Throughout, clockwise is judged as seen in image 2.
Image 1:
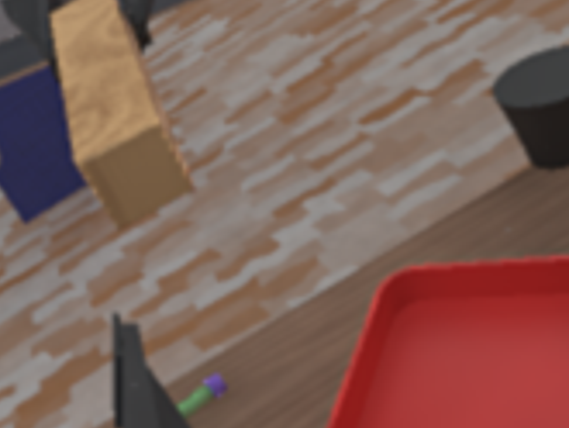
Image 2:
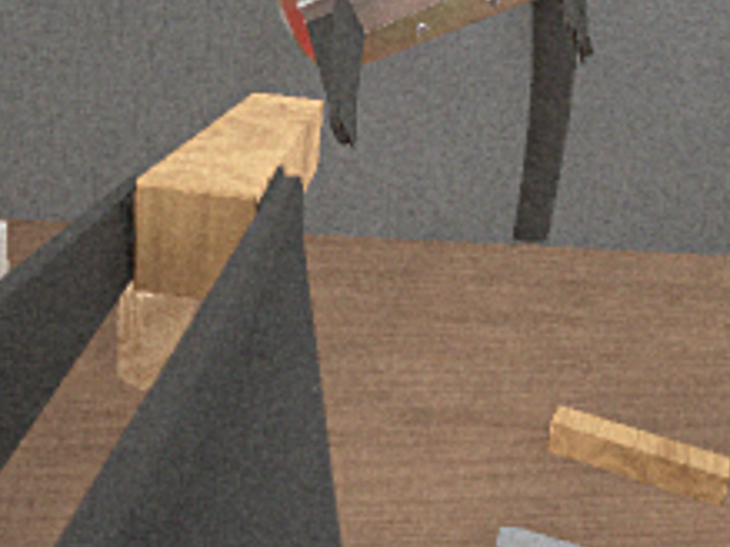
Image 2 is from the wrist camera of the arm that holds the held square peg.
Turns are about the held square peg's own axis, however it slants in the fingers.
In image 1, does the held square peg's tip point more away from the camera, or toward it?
toward

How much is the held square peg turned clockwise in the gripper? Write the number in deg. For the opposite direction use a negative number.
+7

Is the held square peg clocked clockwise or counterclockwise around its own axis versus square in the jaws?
clockwise

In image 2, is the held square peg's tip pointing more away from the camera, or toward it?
away
